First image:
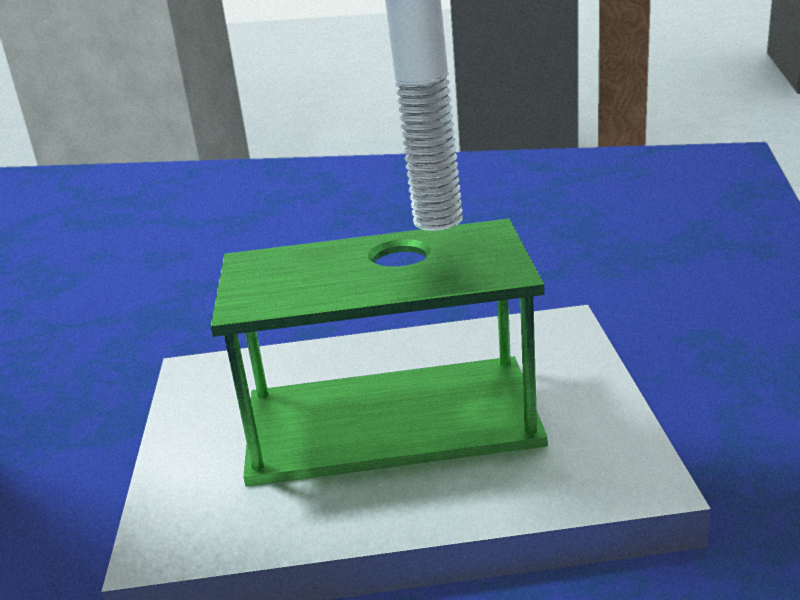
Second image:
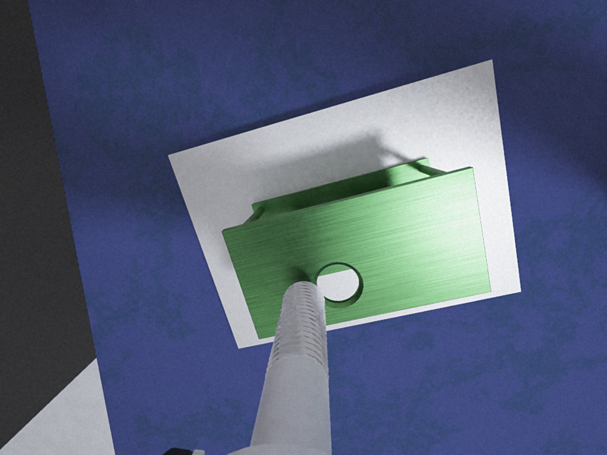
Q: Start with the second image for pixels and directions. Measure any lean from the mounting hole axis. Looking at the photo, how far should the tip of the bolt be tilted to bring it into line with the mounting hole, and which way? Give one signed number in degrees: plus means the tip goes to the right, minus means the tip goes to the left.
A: 2°
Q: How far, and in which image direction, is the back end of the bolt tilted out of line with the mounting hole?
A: 2° to the right
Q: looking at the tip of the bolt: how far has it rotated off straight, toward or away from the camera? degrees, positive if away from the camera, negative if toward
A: +2°
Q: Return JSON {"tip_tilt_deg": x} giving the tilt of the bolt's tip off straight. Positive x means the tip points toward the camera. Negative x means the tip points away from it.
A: {"tip_tilt_deg": -2}
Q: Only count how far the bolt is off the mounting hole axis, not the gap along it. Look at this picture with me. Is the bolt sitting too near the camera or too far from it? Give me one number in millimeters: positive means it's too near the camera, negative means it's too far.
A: -2.3 mm
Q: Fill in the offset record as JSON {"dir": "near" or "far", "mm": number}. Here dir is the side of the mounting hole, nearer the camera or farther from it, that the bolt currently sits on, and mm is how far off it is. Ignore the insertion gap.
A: {"dir": "far", "mm": 2.3}
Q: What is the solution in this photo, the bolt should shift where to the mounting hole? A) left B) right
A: B
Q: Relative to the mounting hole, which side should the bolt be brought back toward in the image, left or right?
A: Right
